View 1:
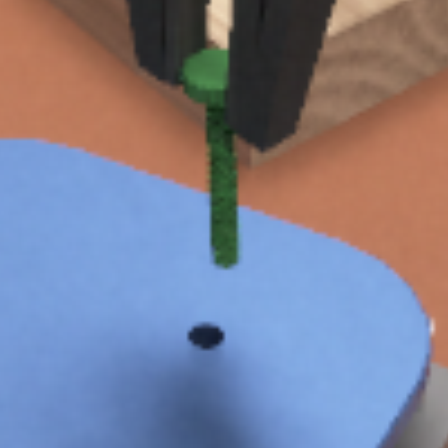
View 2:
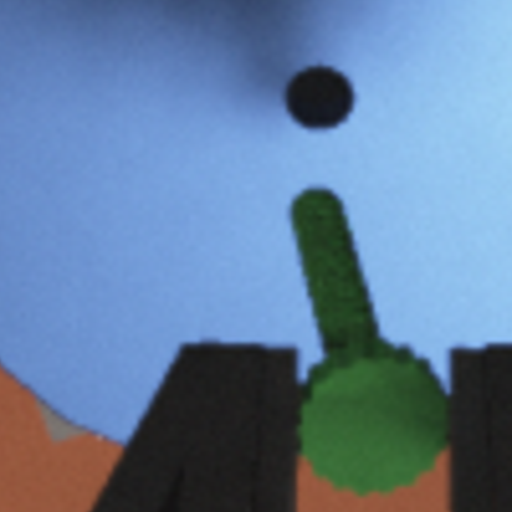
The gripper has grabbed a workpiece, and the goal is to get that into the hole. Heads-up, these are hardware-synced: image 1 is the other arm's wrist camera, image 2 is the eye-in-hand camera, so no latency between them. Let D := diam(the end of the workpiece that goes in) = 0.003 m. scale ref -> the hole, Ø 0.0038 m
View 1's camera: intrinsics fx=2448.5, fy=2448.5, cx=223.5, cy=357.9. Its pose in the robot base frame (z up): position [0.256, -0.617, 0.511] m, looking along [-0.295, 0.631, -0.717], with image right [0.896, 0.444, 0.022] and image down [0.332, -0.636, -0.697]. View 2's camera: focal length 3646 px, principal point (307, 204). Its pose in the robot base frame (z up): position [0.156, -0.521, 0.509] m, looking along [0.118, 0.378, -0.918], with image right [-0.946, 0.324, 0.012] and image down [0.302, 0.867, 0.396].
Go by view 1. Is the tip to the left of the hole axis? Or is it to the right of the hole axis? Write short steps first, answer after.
Tip at (226, 260), hole at (206, 336)
Gap along the axis ≈ 9.9 mm
Pushed straight in, it lands at (223, 327)
Its miss has a component of 17.5 px right
Scale that way ≈ 9.34 px/mm
Offset = 17.5 / 9.34 = 1.9 mm
=> right
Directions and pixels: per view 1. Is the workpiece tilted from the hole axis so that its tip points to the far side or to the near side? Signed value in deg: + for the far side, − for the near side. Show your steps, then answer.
If it were straight, the workpiece would be seen about 46° from end-on
It's seen about 51° from end-on
Its rear end leans 51 - 46 = 5° to the far side, so its tip points to the near side
=> -5
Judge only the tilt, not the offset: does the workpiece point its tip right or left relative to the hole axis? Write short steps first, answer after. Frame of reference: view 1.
Tip at (226, 260)
20 mm back along its center line: (219, 102)
If it were straight, that would be at (230, 113)
The difference has a component of 11.3 px left
At about 10.12 px/mm, that's 11.3 / 10.12 = 1.1 mm
Its rear end leans asin(1.1 / 20) = 3° that way, so its tip points right
=> right
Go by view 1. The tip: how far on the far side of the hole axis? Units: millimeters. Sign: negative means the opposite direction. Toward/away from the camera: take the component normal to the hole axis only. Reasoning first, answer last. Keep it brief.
View 1: tip at (226, 260), hole at (206, 336)
View 2: tip at (316, 210), hole at (319, 98)
Let g be the gap along the axis, d the offset away from view 1's camera, and s the offset to the right in view 1
s ≈ 1.9 mm
In view 1 it looks 8.0 mm out along the axis: 0.7 g + 0.71 d = 8.0
In view 2 it looks -0.4 mm across the axis (right is positive): 0.67 d - 0.74 s = -0.4
Solving: g = 9.9 mm, d = 1.5 mm
=> 1.5
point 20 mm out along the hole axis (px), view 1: (209, 196)
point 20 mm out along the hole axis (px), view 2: (326, 248)
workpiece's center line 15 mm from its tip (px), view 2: (351, 339)
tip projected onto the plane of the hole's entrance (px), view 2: (313, 138)
